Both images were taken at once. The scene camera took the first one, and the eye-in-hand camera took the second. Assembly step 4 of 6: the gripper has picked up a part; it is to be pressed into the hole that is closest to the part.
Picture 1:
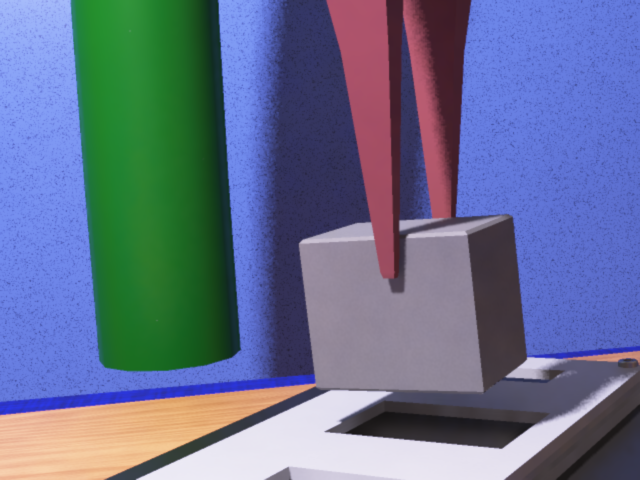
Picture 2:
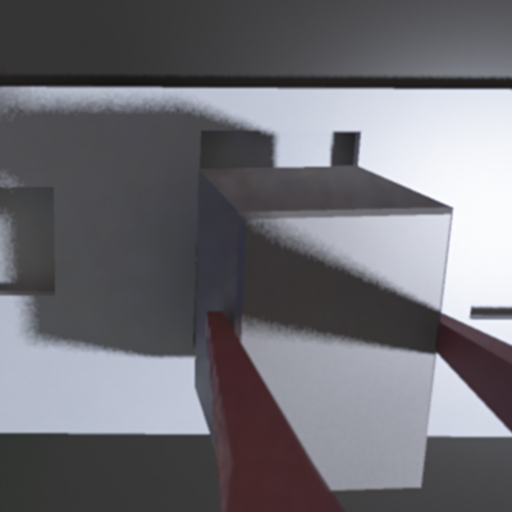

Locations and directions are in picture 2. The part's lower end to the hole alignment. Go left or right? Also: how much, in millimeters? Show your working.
Leading end at [271, 279], hole at [273, 244]
Gap along the axis ≈ 12.8 mm
Pushed straight in, it lands at [260, 264]
Its miss has a component of 12.0 px left
Scale that way ≈ 4.01 px/mm
Offset = 12.0 / 4.01 = 3.0 mm
Answer: right, 3.0 mm
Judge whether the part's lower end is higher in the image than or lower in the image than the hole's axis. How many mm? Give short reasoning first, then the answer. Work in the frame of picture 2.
Leading end at [271, 279], hole at [273, 244]
Gap along the axis ≈ 12.8 mm
Pushed straight in, it lands at [260, 264]
Its miss has a component of 20.9 px toward the bottom of the picture
Scale that way ≈ 3.88 px/mm
Offset = 20.9 / 3.88 = 5.4 mm
Answer: lower, 5.4 mm
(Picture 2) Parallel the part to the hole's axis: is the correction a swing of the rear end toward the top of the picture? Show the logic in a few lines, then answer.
Leading end at [271, 279]
30 mm back along its center line: [310, 327]
If it were straight, that would be at [304, 322]
The difference has a component of 4.9 px toward the bottom of the picture
At about 4.91 px/mm, that's 4.9 / 4.91 = 1.0 mm
Its rear end leans asin(1.0 / 30) = 2° that way, so its leading end points toward the top of the picture
Answer: yes
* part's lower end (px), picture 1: [422, 376]
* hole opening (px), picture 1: [437, 422]
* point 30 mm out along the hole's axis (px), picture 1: [431, 321]
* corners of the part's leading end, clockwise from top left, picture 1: [321, 390], [372, 361], [523, 363], [482, 394]
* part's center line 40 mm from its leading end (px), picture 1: [408, 244]
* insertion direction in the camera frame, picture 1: [0.07, 0.99, 0.09]
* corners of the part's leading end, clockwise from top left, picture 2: [202, 172], [351, 169], [335, 376], [197, 380]
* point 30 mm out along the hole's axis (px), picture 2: [305, 277]
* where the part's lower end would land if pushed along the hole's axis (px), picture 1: [425, 418]
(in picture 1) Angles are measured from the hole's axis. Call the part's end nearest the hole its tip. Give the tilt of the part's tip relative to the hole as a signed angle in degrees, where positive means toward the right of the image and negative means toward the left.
+3°
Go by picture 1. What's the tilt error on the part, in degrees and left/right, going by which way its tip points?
3° right
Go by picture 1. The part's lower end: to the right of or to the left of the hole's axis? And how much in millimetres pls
left, 3.5 mm
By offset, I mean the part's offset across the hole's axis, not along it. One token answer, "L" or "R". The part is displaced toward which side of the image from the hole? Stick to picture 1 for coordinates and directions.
L
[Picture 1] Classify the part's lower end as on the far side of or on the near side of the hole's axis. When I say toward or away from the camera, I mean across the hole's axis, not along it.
far side
